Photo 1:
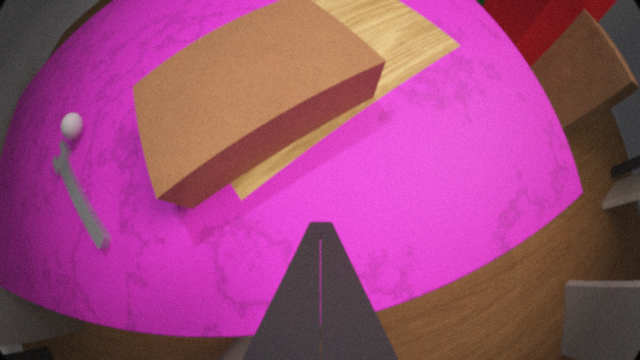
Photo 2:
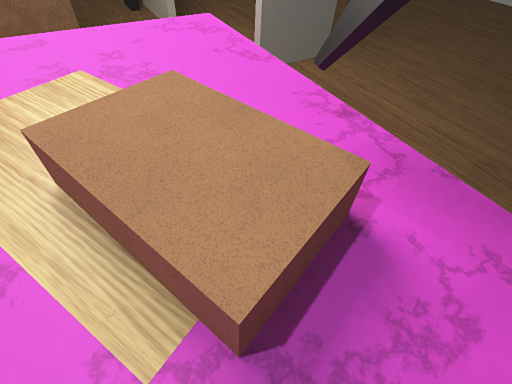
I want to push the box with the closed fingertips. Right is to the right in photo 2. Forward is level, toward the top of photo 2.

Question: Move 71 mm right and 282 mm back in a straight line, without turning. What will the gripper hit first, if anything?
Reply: Nothing
